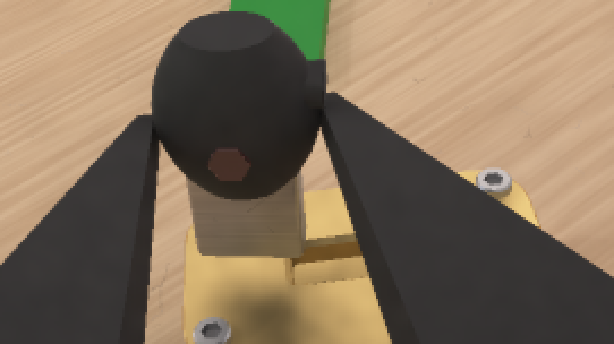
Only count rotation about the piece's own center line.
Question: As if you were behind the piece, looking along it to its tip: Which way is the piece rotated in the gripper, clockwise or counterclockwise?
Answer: Clockwise
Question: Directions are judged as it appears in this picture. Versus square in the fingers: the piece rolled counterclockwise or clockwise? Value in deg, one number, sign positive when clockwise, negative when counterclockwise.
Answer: 11
